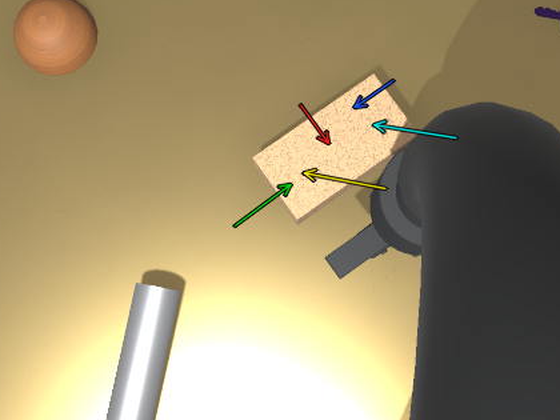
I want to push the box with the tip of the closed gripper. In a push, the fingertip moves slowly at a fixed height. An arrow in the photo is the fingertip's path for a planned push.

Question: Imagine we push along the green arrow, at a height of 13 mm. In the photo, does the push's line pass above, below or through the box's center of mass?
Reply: Through it

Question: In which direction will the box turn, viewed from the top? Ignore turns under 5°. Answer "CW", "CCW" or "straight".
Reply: straight
